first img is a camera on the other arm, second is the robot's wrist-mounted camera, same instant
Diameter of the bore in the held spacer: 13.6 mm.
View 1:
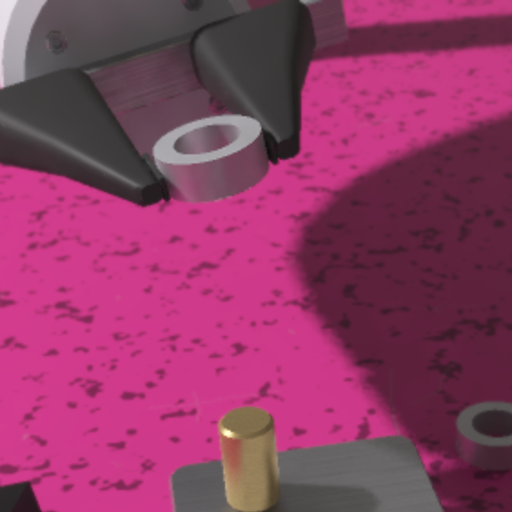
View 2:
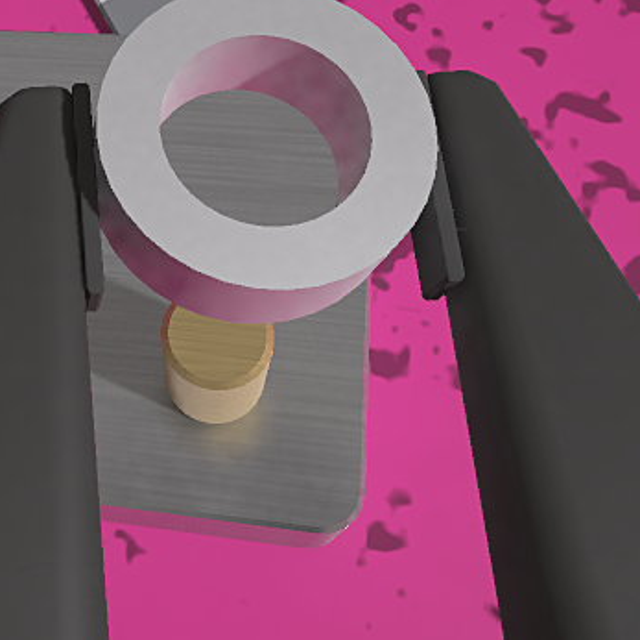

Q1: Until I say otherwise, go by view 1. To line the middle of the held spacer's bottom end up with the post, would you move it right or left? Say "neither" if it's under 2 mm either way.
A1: neither
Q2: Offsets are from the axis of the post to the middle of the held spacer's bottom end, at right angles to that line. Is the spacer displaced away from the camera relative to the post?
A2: Yes
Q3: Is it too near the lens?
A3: No
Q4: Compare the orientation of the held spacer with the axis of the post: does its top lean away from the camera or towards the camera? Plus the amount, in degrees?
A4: towards, 2°
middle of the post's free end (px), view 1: (245, 420)
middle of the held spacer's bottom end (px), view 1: (216, 177)
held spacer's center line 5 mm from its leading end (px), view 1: (210, 154)
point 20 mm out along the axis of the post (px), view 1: (238, 343)
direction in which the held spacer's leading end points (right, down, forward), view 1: [0.19, 0.78, 0.60]
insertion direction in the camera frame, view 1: [0.06, 0.82, 0.57]
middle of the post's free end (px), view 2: (217, 333)
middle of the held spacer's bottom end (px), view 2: (241, 175)
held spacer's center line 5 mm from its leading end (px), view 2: (255, 148)
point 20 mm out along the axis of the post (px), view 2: (221, 283)
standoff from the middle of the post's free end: 57 mm
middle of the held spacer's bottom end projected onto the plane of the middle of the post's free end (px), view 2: (222, 359)
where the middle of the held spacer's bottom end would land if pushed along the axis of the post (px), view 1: (241, 413)
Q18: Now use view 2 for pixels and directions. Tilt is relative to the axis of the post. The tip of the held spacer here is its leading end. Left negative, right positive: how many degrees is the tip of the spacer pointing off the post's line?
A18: -8°
